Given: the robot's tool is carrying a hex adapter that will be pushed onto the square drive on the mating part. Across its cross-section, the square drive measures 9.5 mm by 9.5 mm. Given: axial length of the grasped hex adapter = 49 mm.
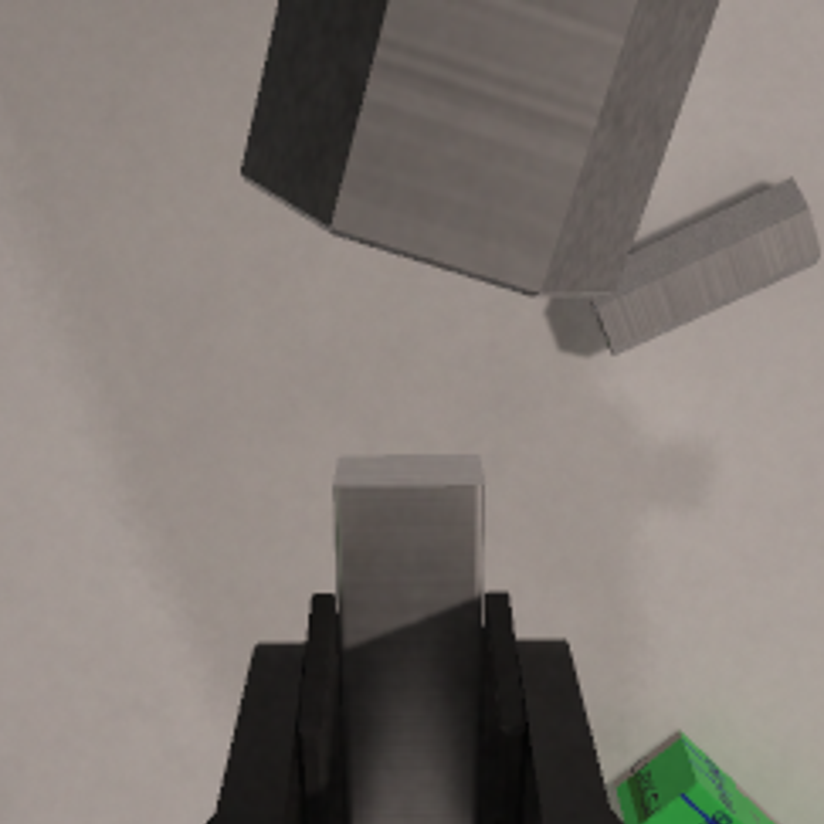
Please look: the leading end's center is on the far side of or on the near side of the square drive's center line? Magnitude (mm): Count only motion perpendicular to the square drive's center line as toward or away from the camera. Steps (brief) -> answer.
Leading end at (429, 239), square drive at (409, 469)
Gap along the axis ≈ 14.6 mm
Pushed straight on, it lands at (430, 521)
Its miss has a component of 52.0 px to the near side
Scale that way ≈ 3.81 px/mm
Offset = 52.0 / 3.81 = 13.6 mm
Answer: 13.6 mm to the near side
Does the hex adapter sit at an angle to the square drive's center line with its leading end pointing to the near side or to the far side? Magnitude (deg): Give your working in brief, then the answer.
If it were straight, the hex adapter would be seen about 86° from end-on
It's seen about 83° from end-on
Its tail end leans 86 - 83 = 3° to the near side, so its leading end points to the far side
Answer: 3 degrees to the far side
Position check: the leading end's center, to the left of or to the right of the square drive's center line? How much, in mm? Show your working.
Leading end at (429, 239), square drive at (409, 469)
Gap along the axis ≈ 14.6 mm
Pushed straight on, it lands at (430, 521)
Its miss has a component of 20.9 px right
Scale that way ≈ 16.62 px/mm
Offset = 20.9 / 16.62 = 1.3 mm
Answer: 1.3 mm right
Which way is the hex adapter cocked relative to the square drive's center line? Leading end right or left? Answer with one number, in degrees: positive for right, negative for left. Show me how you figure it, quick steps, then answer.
Leading end at (429, 239)
10 mm back along its center line: (491, 25)
If it were straight, that would be at (428, 16)
The difference has a component of 62.7 px right
At about 20.84 px/mm, that's 62.7 / 20.84 = 3.0 mm
Its tail end leans asin(3.0 / 10) = 17° that way, so its leading end points left
Answer: -17
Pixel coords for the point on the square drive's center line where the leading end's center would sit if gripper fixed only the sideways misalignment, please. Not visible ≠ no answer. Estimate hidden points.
(406, 224)
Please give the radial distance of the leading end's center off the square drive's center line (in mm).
13.7
